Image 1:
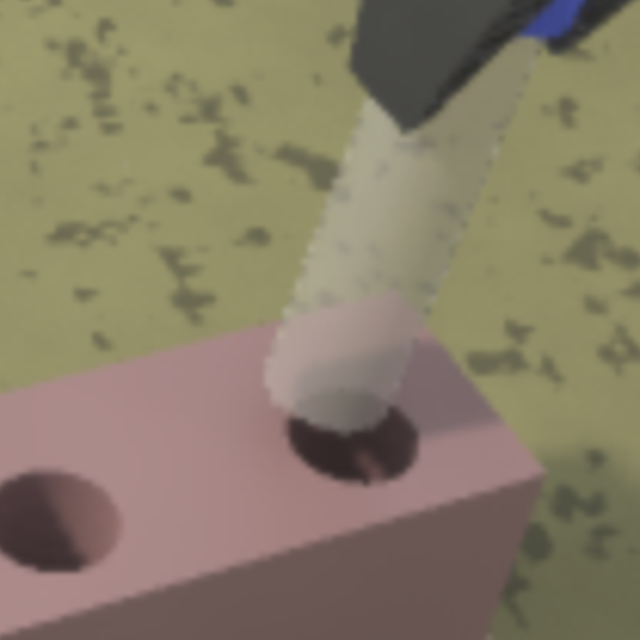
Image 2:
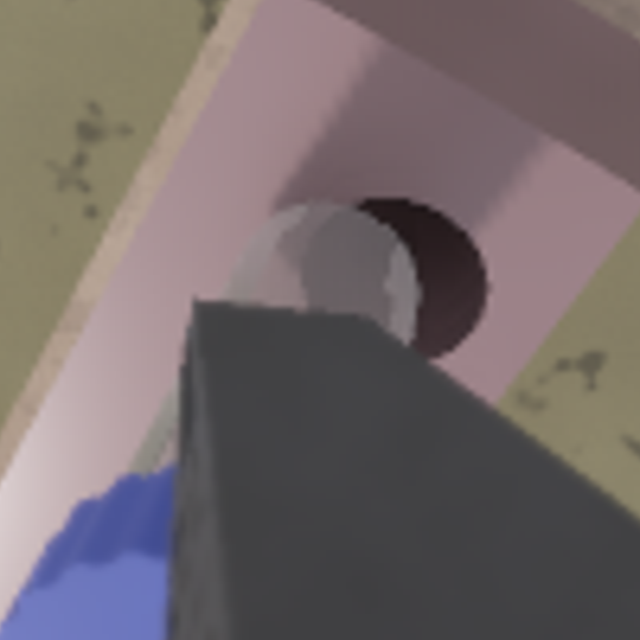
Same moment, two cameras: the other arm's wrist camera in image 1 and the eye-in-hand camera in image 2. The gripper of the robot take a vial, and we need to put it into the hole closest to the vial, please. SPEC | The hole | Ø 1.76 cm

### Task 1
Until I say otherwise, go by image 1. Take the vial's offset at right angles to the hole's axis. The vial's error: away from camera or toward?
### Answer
Away from the camera.

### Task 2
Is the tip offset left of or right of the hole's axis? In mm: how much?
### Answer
left, 5.1 mm

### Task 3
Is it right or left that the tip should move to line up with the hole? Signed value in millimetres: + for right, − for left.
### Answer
5.1

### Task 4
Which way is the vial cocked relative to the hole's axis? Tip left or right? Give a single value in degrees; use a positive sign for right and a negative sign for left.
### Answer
-6

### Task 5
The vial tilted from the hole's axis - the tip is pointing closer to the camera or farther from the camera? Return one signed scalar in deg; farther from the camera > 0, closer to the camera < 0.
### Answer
-9

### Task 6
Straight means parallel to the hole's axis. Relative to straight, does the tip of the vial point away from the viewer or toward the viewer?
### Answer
toward
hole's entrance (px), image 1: (352,435)
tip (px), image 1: (323,395)
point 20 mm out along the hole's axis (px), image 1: (383,325)
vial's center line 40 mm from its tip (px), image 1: (425,141)
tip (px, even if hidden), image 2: (327,287)
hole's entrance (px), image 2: (393,283)
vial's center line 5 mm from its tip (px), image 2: (321,305)
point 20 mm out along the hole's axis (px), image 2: (363,401)
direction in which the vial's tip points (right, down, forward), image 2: [0.29, -0.48, 0.83]
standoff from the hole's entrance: 3.1 mm
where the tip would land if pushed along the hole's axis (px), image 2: (332,270)
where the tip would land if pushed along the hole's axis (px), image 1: (318,412)
